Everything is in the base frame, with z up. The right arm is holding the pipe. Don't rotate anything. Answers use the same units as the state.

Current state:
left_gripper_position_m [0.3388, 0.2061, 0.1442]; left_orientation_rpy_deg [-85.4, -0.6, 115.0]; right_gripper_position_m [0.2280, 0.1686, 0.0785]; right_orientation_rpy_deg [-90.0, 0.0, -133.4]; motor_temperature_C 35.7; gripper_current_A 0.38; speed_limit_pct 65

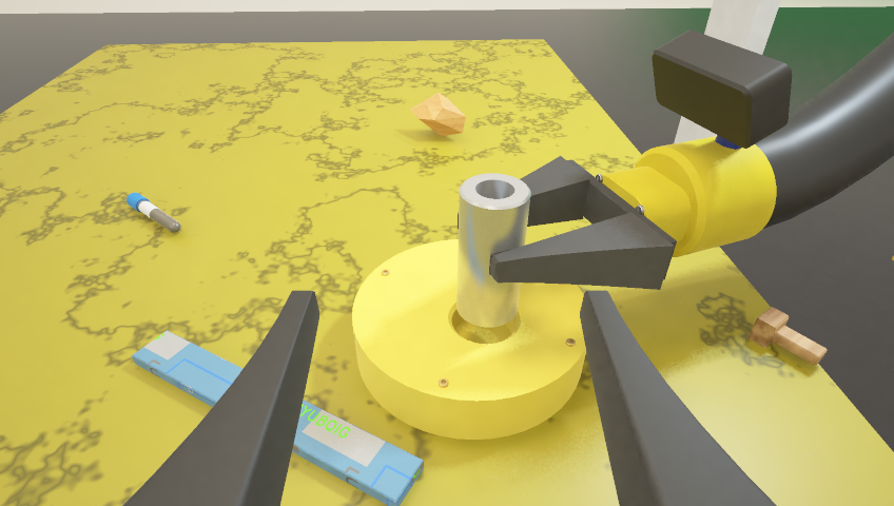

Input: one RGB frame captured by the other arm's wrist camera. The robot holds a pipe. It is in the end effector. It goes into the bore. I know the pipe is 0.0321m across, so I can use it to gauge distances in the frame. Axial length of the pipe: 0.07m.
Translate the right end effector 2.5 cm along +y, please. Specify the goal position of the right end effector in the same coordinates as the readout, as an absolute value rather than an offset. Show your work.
Now at [0.2280, 0.1686, 0.0785]
Move by [0.0000, 0.0250, 0.0000]
x: 0.2280 + 0.0000 = 0.2280
y: 0.1686 + 0.0250 = 0.1936
z: 0.0785 + 0.0000 = 0.0785
Answer: [0.2280, 0.1936, 0.0785]
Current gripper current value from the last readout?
0.38 A
